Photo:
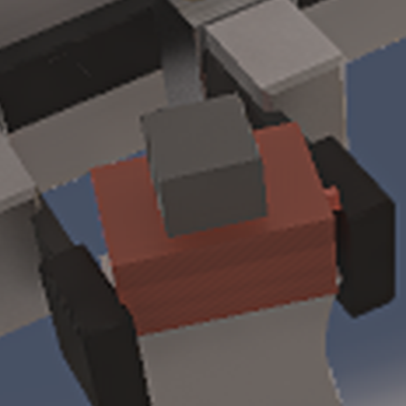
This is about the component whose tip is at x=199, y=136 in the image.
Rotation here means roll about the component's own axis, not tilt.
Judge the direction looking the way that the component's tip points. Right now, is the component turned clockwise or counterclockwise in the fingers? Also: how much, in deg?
Counterclockwise, 15°
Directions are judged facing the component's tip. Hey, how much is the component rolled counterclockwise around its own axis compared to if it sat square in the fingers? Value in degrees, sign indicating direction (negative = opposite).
-15
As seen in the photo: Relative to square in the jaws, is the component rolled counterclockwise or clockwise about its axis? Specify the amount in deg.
Clockwise, 15°
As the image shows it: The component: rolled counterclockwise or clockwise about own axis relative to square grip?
Clockwise
